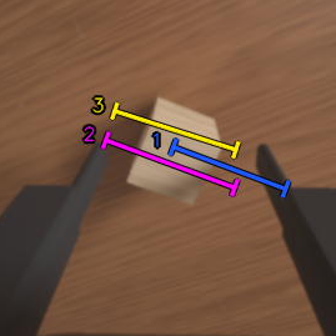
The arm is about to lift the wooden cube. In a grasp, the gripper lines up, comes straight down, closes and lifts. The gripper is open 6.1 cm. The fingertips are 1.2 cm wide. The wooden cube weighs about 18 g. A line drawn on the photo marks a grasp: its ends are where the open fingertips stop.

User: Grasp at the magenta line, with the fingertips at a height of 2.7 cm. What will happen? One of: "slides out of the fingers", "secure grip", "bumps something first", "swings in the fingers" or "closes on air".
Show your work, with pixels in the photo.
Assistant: Open fingertips: (105, 140) and (234, 187)
Way in: clear.
The fingers overlap it by 0.4 cm from their tips.
Width at the pads: 3.0 cm
Once gripped, the pads press on it head-on.
Weight: about 18 g
Center of mass: (174, 148), 0.2 cm horizontally from the middle of where it's gripped
The pads can hold that.
Answer: secure grip
